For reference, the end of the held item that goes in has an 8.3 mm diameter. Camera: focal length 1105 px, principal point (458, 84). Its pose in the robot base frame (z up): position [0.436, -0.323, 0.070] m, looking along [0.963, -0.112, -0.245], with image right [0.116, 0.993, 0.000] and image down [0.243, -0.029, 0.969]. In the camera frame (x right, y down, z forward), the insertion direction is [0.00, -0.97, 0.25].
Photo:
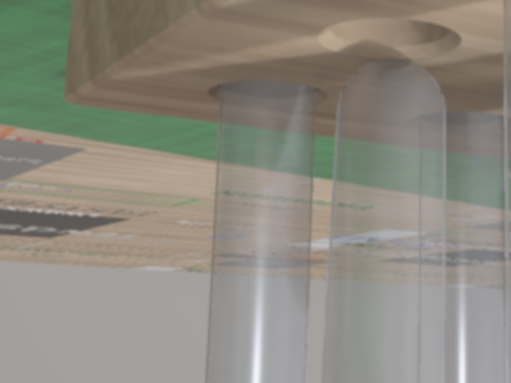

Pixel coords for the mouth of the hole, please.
(389, 40)
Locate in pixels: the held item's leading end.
(393, 65)
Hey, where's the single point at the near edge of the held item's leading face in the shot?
(393, 53)
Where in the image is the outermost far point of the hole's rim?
(389, 56)
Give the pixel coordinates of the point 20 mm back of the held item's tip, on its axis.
(385, 314)
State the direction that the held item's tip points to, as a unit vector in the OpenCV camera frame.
[0.00, -0.88, 0.48]
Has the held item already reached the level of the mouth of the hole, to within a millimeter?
yes
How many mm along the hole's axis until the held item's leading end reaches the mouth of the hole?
0 mm
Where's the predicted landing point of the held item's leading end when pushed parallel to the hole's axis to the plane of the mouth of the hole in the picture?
(393, 61)
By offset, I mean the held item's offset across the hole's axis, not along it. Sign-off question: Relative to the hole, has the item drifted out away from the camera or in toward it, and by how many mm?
Out away from the camera, 6 mm
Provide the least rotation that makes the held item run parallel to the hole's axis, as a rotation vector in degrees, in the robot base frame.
[2, 14, 0]
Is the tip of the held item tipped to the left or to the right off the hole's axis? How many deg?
right, 1°
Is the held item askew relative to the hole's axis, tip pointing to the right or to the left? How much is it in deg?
right, 1°
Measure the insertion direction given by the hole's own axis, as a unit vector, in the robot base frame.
[0.00, 0.00, -1.00]
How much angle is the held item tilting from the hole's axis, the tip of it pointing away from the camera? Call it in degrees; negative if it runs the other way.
14
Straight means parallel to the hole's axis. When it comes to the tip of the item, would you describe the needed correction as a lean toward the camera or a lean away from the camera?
Toward
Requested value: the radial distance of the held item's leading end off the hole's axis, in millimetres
6 mm
